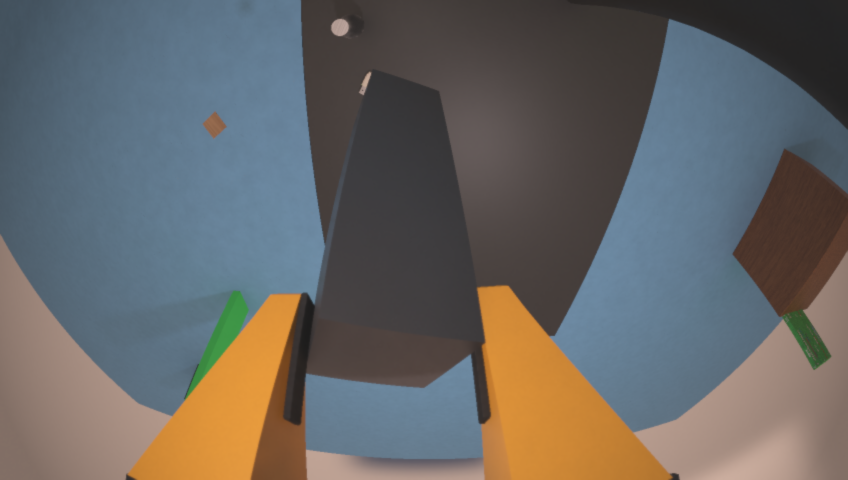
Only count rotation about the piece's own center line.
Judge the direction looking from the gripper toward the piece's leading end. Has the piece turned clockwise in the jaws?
Yes

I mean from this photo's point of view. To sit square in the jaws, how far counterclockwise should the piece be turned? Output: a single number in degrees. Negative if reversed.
23

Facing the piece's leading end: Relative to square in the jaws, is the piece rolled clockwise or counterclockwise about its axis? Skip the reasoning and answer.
Counterclockwise
